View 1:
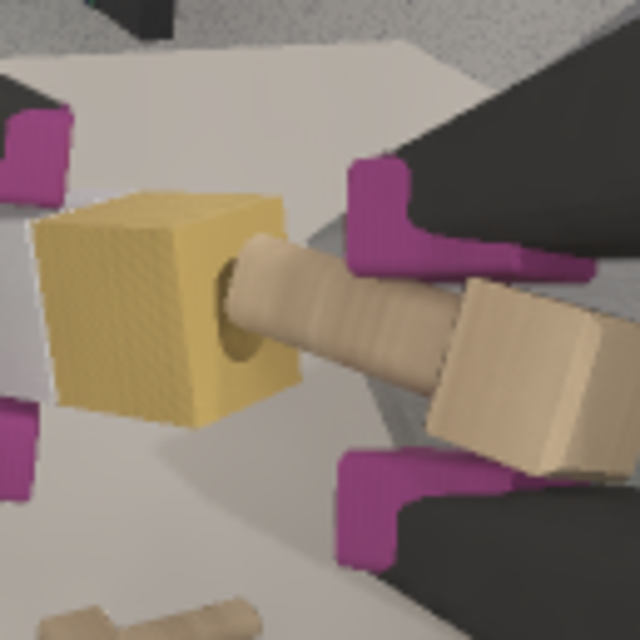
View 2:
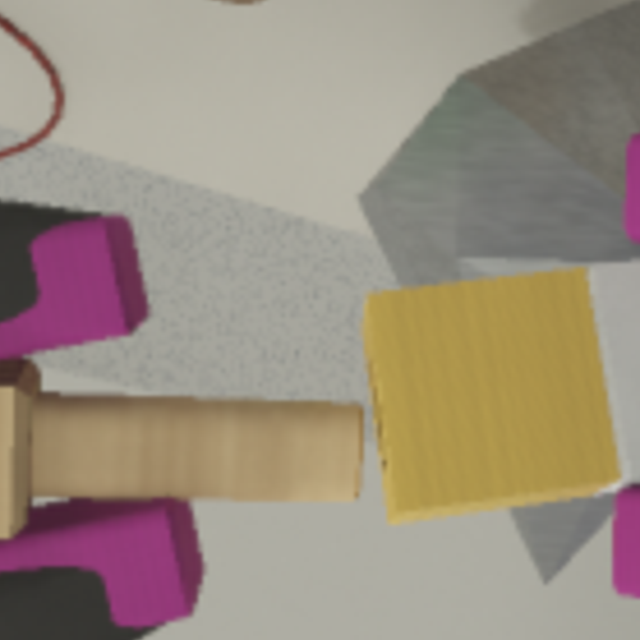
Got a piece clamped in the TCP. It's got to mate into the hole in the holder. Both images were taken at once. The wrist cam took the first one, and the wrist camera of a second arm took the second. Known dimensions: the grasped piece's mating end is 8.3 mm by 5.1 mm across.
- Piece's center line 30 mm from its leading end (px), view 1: [533, 376]
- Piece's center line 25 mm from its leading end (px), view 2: [38, 444]
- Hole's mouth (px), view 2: [377, 414]
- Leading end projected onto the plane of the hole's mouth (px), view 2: [383, 449]
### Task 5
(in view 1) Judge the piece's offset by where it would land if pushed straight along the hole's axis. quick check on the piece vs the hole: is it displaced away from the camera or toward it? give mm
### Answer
toward the camera, 1.4 mm
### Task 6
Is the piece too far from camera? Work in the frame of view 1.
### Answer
No
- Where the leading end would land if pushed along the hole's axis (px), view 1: [232, 278]
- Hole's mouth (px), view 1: [240, 310]
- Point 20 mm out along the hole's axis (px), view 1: [430, 329]
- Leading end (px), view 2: [359, 452]
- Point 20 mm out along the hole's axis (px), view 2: [131, 448]
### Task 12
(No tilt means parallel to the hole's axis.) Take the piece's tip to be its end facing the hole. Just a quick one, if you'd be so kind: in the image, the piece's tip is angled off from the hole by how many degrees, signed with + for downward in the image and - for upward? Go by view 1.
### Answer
-10°
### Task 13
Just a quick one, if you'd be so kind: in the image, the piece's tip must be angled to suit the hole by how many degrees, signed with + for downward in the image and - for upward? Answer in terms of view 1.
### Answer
+10°
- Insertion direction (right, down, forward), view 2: [0.98, -0.13, 0.16]
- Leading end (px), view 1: [249, 279]
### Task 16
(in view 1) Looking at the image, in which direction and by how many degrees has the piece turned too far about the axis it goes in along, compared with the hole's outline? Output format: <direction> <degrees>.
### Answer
clockwise 22
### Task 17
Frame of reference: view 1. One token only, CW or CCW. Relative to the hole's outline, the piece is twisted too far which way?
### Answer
CW
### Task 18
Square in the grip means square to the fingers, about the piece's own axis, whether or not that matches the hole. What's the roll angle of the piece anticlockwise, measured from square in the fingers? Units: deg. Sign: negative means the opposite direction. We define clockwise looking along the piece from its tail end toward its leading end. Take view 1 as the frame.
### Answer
-5
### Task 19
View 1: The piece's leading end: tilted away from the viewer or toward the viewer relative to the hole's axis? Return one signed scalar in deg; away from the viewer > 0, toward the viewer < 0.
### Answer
4
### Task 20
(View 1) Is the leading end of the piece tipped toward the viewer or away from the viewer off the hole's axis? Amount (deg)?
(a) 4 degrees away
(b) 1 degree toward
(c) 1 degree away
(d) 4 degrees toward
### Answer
a
